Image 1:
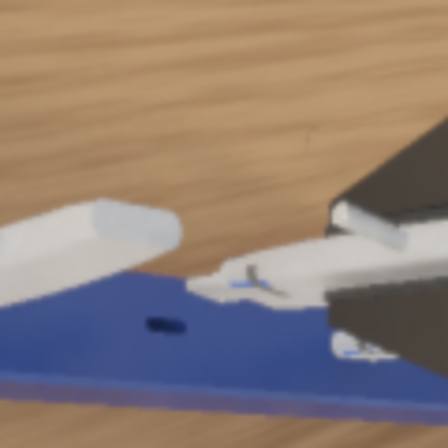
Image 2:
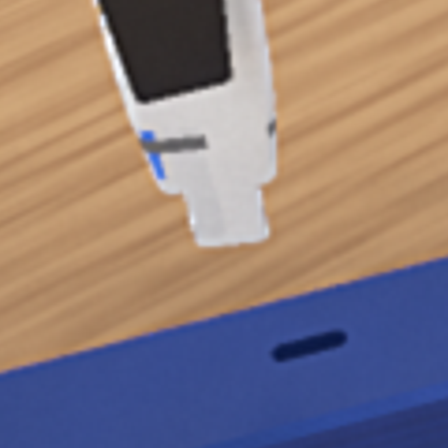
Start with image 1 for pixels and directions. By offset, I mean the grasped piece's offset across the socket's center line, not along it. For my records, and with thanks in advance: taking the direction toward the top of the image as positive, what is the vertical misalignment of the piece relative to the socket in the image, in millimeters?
+2.9 mm
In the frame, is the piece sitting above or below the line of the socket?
Above
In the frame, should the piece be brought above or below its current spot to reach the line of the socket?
Below
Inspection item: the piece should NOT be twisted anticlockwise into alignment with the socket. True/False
False
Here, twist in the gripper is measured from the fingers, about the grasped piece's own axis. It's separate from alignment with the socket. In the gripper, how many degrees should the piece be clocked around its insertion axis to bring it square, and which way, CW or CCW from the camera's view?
10° CCW
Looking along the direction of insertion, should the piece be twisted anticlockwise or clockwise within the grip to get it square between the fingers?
anticlockwise
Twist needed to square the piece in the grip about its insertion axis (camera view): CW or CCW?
CCW
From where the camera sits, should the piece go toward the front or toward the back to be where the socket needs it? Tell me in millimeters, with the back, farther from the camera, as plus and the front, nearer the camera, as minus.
+3.3 mm
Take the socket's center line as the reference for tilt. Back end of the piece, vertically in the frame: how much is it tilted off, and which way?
4°, down
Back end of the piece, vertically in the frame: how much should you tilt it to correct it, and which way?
4°, up
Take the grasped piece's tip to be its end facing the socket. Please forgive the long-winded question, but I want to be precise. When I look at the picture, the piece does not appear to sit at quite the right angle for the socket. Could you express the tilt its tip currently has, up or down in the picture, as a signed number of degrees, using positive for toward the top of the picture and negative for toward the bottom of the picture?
+4°
